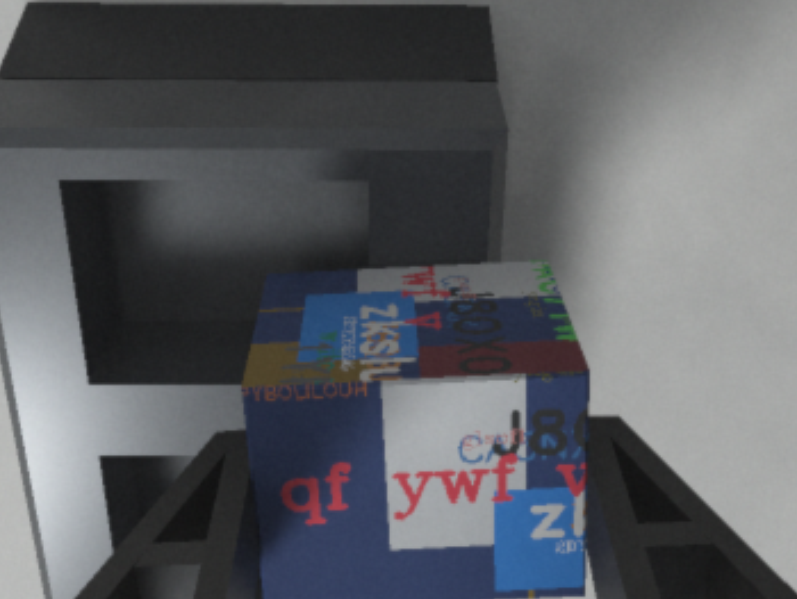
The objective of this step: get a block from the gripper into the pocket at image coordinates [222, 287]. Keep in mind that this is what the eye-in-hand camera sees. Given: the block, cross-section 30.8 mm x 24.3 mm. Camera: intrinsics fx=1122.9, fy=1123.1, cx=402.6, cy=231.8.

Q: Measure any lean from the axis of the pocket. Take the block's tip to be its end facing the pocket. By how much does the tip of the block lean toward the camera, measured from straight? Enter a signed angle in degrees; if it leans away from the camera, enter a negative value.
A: -7°

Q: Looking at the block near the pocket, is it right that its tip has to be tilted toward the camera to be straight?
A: Yes

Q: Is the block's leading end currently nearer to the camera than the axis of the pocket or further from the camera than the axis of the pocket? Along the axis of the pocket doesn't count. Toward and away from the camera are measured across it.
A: Further

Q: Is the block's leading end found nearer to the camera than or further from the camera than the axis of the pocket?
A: Further

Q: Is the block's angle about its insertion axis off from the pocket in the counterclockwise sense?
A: Yes.

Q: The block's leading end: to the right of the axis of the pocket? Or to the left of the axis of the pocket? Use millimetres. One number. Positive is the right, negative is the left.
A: +22

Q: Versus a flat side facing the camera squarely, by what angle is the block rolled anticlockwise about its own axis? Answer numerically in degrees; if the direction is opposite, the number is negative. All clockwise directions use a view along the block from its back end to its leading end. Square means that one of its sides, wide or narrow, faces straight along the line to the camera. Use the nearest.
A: -1

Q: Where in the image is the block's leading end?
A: (411, 364)

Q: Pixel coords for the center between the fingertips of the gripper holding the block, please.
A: (418, 454)

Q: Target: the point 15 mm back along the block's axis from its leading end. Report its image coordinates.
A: (416, 433)

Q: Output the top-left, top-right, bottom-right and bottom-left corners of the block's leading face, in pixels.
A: (267, 272), (547, 259), (546, 450), (285, 463)

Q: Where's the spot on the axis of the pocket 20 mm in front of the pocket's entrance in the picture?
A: (195, 393)

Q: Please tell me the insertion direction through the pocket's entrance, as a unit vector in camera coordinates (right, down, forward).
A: [-0.02, -0.47, 0.88]

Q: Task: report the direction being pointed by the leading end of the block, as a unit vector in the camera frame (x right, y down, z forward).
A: [-0.02, -0.35, 0.94]

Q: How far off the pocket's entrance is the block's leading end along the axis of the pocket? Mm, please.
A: 3 mm

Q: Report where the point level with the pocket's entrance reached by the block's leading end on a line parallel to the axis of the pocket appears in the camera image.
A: (411, 350)

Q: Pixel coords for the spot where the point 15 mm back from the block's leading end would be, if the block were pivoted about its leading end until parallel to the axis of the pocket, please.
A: (415, 448)
